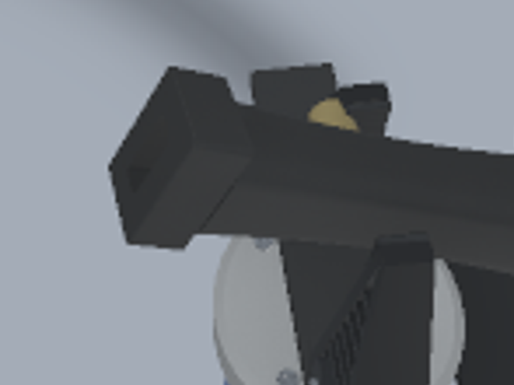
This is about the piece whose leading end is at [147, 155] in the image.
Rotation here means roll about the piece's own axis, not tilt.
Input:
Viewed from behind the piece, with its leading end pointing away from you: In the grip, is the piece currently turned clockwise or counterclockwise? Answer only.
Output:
Clockwise
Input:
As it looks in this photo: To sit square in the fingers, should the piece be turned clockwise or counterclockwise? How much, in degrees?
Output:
15.6° clockwise
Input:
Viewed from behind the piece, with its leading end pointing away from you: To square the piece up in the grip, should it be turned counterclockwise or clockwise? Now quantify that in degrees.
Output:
15.6° counterclockwise
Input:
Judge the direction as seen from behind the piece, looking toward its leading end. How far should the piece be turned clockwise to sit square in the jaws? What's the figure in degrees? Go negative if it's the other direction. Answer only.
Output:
-15.6
